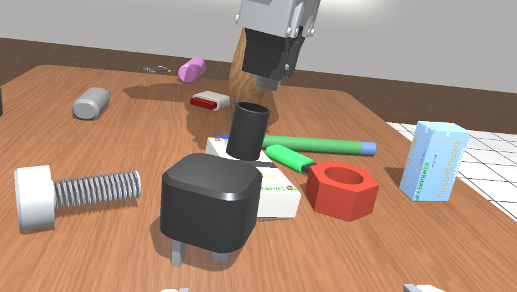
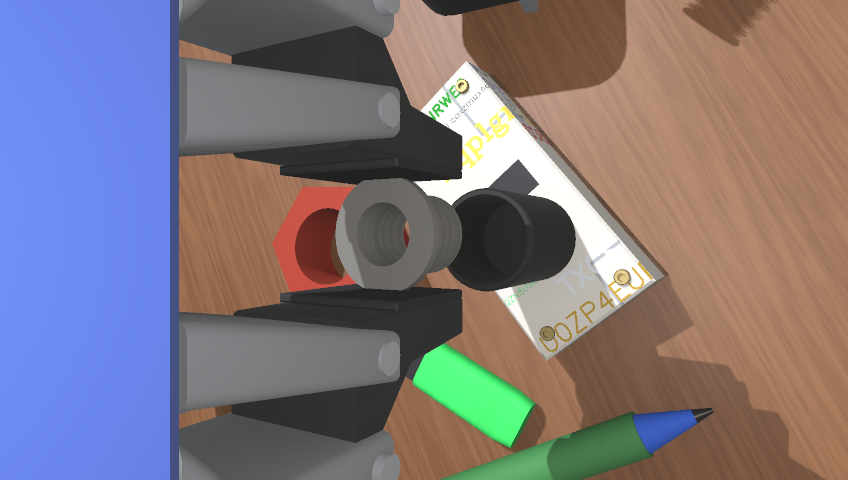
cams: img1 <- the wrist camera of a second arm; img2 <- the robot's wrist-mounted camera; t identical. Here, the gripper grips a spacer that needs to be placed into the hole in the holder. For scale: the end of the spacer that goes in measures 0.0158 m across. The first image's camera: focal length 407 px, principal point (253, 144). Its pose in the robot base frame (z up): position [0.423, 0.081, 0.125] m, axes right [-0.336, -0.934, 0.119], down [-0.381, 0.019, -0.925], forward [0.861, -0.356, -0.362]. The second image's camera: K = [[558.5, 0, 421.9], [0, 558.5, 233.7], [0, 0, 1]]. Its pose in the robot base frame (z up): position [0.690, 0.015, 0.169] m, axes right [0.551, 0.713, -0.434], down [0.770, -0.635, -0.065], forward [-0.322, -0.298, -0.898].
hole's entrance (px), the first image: (253, 107)
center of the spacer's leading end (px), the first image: (266, 87)
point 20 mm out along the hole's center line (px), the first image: (260, 77)
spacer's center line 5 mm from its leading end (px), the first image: (268, 79)
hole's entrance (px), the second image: (483, 239)
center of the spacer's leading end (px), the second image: (427, 234)
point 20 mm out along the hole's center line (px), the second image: (441, 240)
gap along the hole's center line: 15 mm
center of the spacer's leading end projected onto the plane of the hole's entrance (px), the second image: (460, 234)
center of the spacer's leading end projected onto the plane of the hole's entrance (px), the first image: (261, 110)
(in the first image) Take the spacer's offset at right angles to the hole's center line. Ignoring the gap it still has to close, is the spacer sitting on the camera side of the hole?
Yes
